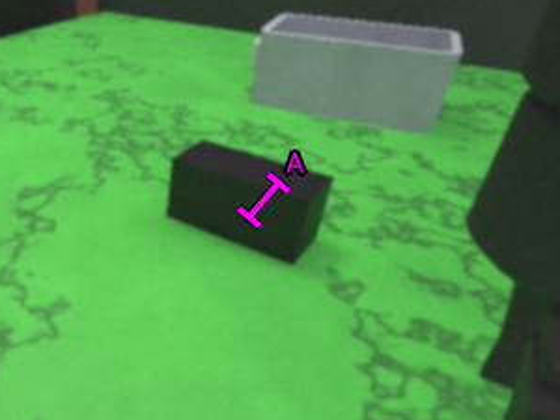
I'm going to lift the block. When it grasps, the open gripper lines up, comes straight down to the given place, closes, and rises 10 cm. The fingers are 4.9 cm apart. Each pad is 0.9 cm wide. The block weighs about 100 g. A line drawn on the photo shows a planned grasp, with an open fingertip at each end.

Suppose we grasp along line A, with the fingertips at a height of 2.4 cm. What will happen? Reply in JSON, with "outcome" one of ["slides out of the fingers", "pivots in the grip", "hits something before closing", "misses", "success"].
{"outcome": "success"}
